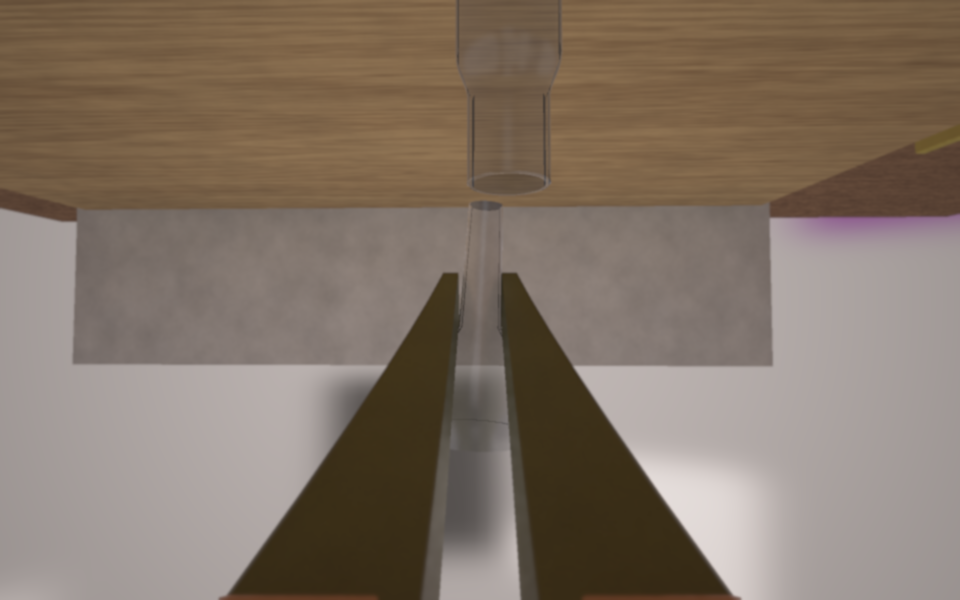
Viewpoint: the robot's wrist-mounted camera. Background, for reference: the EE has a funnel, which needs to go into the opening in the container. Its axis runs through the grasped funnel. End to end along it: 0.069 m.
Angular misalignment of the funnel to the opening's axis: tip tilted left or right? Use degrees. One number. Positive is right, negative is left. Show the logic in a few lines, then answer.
Tip at (486, 204)
50 mm back along its center line: (477, 369)
If it were straight, that would be at (486, 369)
The difference has a component of 8.4 px left
At about 3.31 px/mm, that's 8.4 / 3.31 = 2.5 mm
Its tail end leans asin(2.5 / 50) = 3° that way, so its tip points right
=> +3

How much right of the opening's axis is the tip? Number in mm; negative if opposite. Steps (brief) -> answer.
Tip at (486, 204), opening at (508, 184)
Gap along the axis ≈ 6.4 mm
Pushed straight in, it lands at (486, 184)
Its miss has a component of 22.6 px left
Scale that way ≈ 3.26 px/mm
Offset = 22.6 / 3.26 = 6.9 mm
=> -6.9

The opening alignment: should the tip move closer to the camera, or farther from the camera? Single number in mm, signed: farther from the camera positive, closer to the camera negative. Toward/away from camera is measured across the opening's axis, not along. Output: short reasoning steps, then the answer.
Tip at (486, 204), opening at (508, 184)
Gap along the axis ≈ 6.4 mm
Pushed straight in, it lands at (486, 184)
Its miss has a component of 1.1 px closer to the camera
Scale that way ≈ 0.93 px/mm
Offset = 1.1 / 0.93 = 1.2 mm
=> +1.2
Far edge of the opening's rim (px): (507, 194)
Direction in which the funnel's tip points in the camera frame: [0.05, -1.00, 0.03]
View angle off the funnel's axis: 76°
